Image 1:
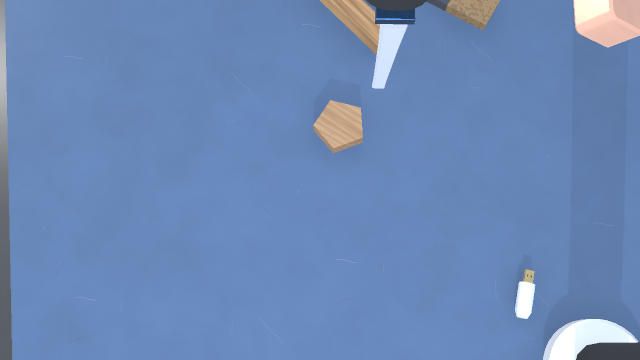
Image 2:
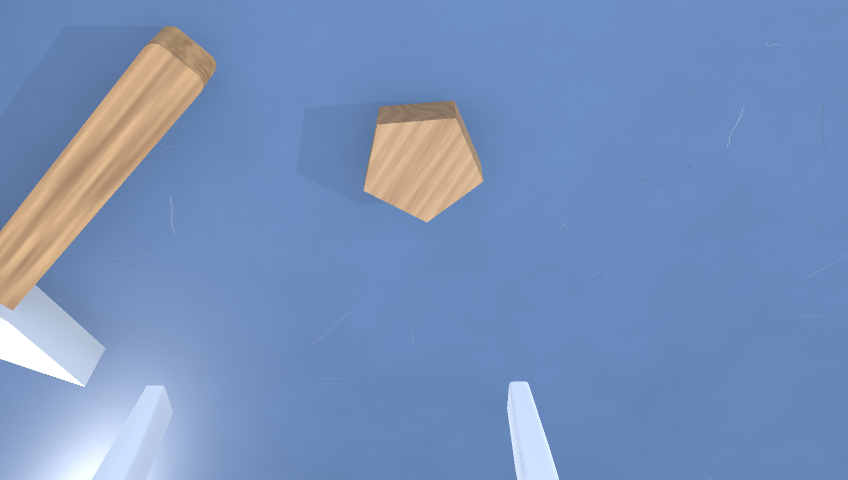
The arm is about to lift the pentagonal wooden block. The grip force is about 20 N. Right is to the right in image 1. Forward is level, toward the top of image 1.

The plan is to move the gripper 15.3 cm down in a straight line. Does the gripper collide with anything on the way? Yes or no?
No
